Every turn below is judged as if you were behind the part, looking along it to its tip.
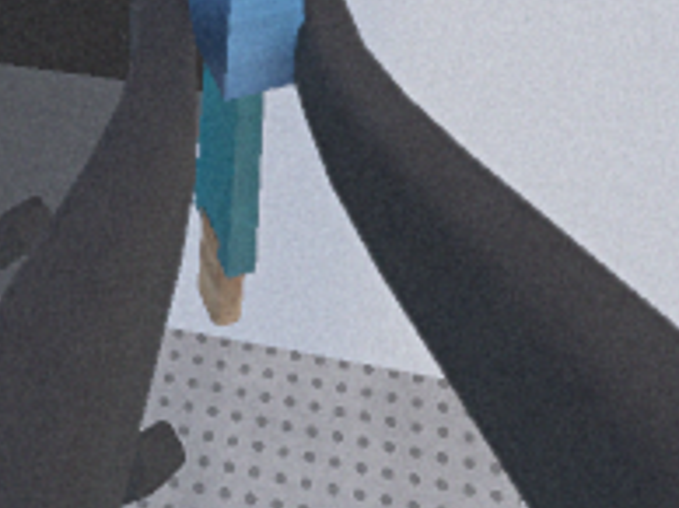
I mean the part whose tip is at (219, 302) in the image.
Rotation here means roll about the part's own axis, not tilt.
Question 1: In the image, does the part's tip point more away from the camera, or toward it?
away
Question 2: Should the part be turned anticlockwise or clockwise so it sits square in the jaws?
clockwise
